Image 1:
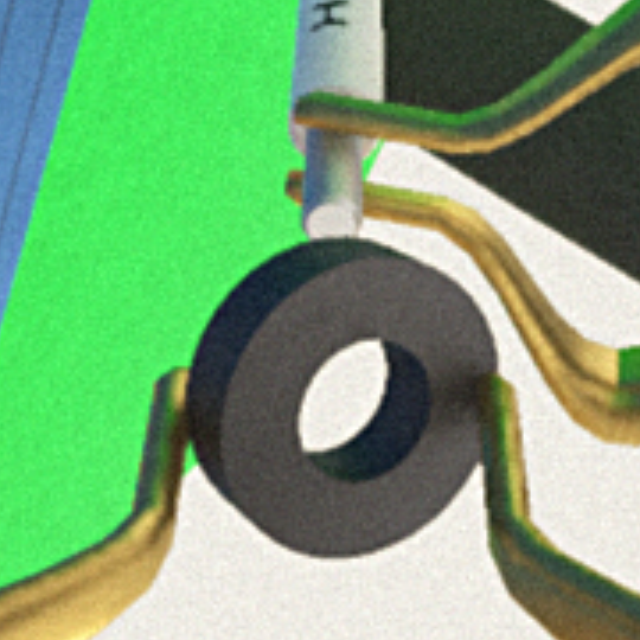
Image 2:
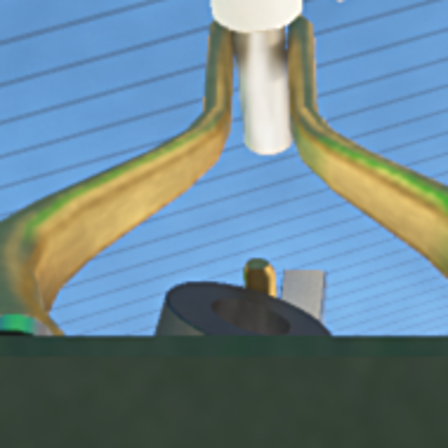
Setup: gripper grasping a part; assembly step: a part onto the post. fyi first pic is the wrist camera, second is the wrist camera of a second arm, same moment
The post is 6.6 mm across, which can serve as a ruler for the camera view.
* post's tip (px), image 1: (331, 225)
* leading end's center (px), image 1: (323, 383)
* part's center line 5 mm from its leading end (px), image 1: (351, 401)
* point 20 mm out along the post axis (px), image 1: (326, 340)
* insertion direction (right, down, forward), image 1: [0.03, -0.61, 0.79]
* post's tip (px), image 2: (269, 142)
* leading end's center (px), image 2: (251, 316)
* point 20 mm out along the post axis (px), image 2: (279, 253)
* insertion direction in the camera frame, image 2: [-0.07, -0.87, -0.49]
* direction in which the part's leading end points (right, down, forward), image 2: [0.28, -0.96, -0.03]
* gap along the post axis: 32.9 mm
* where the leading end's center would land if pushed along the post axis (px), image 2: (231, 142)
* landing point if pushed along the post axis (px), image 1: (331, 184)

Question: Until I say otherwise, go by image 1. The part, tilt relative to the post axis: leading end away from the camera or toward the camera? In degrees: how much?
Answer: away, 20 degrees

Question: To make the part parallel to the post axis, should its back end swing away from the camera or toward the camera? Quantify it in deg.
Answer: away, 20 degrees

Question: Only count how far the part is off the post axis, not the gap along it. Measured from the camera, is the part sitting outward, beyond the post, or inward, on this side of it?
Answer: Inward

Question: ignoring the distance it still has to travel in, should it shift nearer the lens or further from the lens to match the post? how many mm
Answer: further from the lens, 5.1 mm
